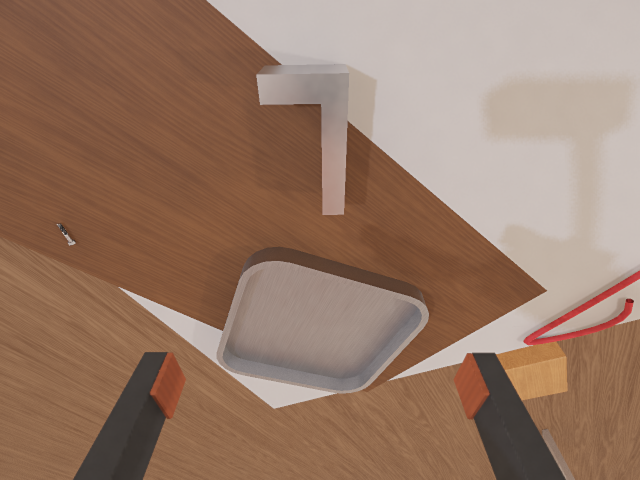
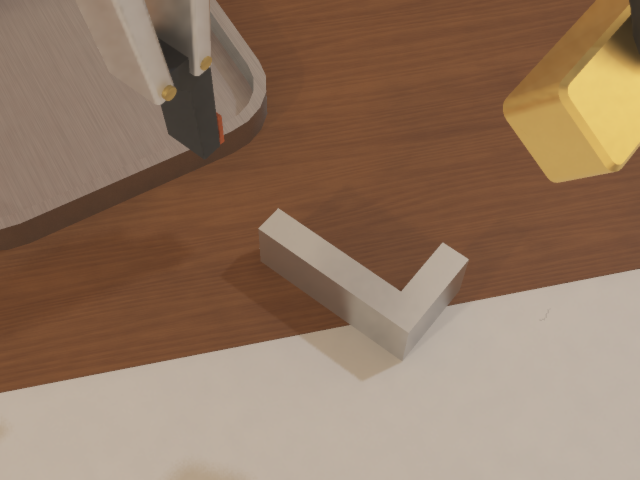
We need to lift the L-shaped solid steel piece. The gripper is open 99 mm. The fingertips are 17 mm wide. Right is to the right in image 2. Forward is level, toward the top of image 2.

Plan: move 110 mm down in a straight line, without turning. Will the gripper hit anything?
No
